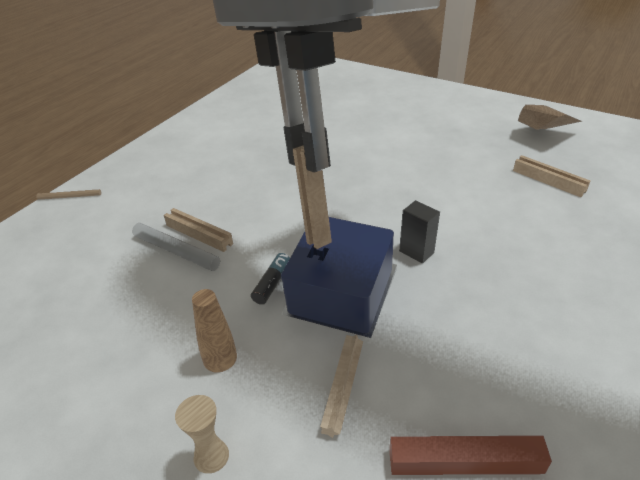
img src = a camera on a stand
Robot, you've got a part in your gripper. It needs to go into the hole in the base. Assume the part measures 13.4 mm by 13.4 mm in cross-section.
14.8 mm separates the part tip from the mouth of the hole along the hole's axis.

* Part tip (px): (319, 242)
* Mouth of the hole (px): (318, 252)
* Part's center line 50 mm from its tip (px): (310, 180)
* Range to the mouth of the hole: 40.7 cm
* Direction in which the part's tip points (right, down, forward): [0.12, 0.88, 0.47]
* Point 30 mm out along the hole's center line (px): (315, 224)
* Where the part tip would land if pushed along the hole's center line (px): (320, 256)

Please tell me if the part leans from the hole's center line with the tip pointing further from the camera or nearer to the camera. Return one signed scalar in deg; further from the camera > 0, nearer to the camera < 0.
-18

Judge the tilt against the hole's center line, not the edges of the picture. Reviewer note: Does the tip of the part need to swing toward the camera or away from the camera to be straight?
The tip needs to swing 18° away from the camera.

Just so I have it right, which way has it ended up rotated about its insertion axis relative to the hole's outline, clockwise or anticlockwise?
Clockwise

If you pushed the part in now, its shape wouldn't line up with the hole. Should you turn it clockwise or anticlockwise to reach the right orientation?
Turn it anticlockwise.

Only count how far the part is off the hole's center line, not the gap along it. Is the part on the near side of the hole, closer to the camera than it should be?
Yes

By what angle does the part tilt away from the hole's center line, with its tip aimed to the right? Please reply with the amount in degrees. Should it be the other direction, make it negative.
2

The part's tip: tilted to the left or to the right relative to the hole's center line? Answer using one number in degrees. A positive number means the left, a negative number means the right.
-2
